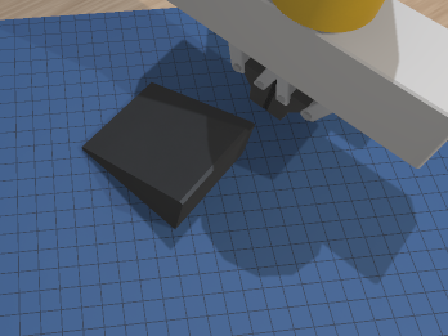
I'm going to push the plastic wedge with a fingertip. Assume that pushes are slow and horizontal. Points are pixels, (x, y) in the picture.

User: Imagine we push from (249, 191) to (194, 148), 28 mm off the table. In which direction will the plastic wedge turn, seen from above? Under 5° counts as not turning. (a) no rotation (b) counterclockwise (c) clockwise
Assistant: a
